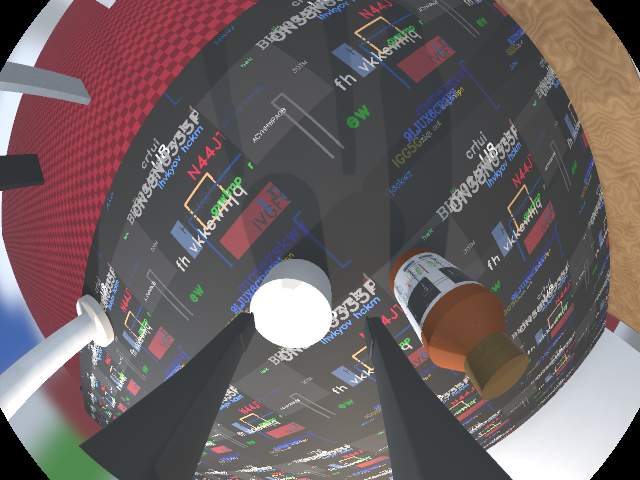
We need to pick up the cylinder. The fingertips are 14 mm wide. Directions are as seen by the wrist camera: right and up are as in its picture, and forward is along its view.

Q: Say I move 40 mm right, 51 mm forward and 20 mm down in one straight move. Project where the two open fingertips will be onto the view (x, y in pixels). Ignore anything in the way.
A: (317, 323) and (395, 322)

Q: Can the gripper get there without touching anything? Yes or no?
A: No

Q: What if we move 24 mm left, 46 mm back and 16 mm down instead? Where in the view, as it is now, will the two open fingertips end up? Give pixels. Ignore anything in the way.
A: (191, 372) and (327, 392)

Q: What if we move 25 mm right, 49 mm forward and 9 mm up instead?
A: (299, 291) and (382, 292)

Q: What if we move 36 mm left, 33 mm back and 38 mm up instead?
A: (173, 267) and (302, 275)

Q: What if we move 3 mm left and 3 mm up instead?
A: (250, 316) and (360, 321)

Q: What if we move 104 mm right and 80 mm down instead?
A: (398, 408) and (470, 392)

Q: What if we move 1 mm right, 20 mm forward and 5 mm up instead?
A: (262, 305) and (360, 308)

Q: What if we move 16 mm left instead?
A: (232, 320) and (339, 326)
